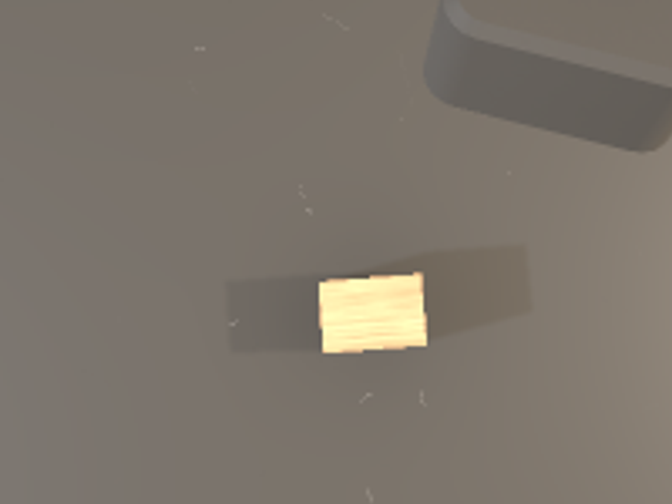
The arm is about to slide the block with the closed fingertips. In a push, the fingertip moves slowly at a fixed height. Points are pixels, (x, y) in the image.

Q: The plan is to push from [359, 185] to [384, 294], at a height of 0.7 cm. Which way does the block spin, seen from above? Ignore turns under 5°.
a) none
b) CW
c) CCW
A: b
